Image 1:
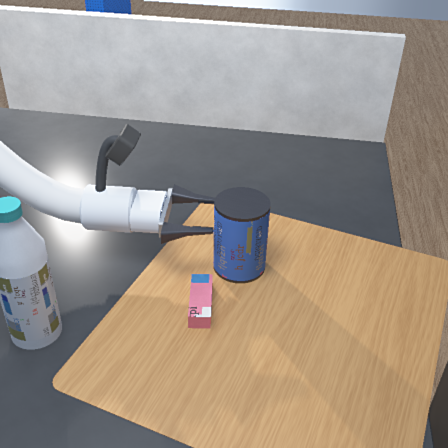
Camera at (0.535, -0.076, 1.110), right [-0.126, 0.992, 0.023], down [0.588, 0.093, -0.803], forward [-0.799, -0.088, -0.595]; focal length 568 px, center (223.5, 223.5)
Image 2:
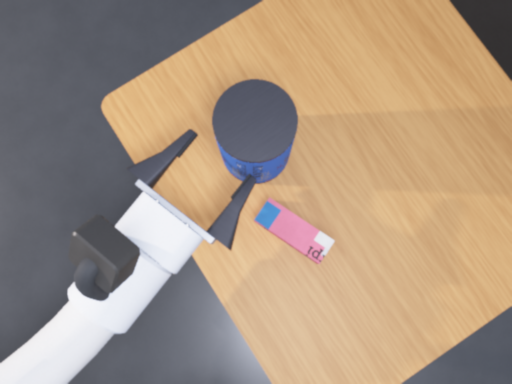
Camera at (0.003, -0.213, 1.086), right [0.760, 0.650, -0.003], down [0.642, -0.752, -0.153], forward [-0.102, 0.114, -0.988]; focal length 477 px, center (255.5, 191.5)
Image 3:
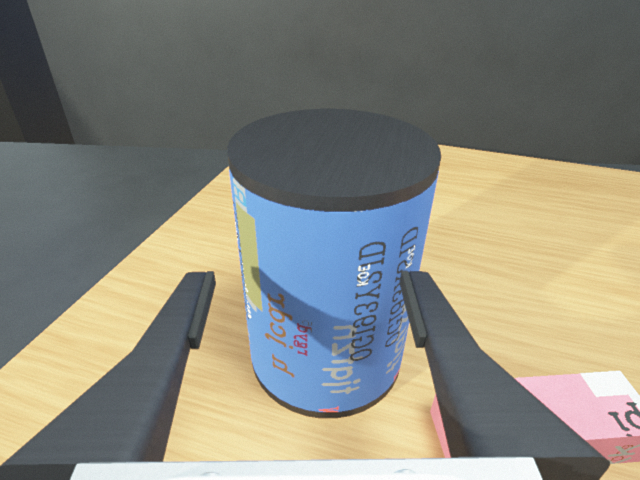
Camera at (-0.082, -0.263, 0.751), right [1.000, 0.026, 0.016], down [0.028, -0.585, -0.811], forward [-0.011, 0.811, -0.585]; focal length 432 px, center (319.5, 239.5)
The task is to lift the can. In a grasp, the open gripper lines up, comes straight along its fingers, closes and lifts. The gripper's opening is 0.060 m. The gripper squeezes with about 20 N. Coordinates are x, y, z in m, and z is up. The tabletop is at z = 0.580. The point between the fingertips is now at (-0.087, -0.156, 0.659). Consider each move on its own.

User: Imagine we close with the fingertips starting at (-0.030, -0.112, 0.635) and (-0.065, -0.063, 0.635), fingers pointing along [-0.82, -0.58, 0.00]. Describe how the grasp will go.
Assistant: The fingers miss it, and close on air.

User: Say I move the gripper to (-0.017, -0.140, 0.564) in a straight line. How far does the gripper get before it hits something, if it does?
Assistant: About 0.036 m

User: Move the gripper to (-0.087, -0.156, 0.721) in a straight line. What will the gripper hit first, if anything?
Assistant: Nothing

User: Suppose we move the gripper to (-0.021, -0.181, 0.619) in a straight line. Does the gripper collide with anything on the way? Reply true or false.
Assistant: false

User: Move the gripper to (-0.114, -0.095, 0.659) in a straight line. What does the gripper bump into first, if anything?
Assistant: The can
